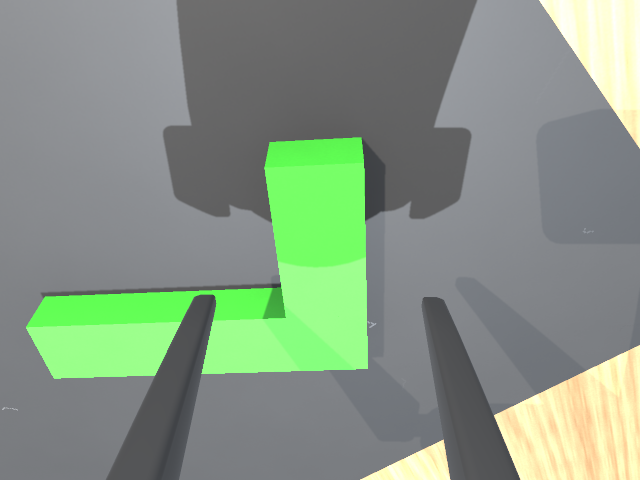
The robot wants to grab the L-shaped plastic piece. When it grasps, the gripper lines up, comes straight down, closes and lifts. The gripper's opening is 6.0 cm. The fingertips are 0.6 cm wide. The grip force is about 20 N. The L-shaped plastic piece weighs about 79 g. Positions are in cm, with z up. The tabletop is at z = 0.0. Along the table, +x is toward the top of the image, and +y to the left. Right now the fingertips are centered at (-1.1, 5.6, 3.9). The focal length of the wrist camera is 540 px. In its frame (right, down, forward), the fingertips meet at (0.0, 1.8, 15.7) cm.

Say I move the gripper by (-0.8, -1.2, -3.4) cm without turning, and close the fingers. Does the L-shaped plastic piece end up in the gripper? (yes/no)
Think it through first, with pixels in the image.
Open fingertips: (267, 252) and (439, 253)
Their height above the table: 0.5 cm
Way in: clear.
The fingers overlap it by 1.2 cm from their tips.
Width at the pads: 2.8 cm
Once gripped, the pads press on it head-on.
Weight: about 79 g
Center of mass: (239, 303), 3.7 cm horizontally from the middle of where it's gripped
The pads can hold that.
Answer: yes

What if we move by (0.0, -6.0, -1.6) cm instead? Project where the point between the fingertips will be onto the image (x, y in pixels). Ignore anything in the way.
(512, 269)

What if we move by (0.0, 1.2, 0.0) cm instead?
(275, 300)
